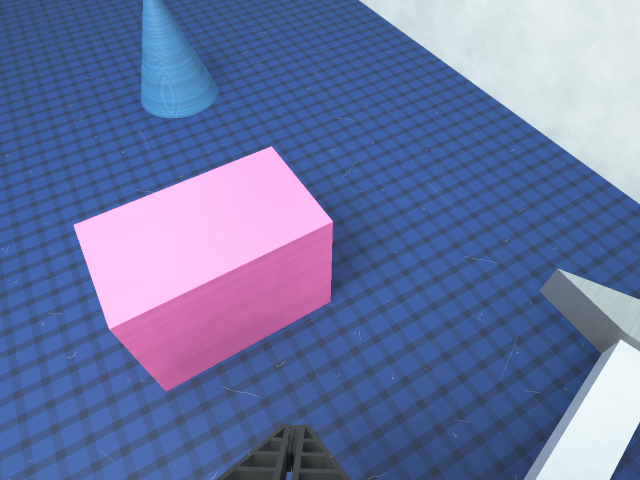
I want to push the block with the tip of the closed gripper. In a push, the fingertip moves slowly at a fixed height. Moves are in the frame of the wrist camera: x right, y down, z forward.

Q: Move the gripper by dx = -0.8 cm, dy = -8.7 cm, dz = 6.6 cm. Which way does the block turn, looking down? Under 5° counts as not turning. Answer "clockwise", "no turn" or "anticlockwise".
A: anticlockwise

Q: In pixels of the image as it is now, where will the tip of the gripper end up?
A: (285, 195)

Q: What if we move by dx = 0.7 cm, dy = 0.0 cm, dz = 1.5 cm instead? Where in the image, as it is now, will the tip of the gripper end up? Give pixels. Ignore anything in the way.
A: (317, 414)

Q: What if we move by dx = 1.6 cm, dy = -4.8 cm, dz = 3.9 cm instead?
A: (338, 279)

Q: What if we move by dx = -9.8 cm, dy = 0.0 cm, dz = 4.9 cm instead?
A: (85, 384)
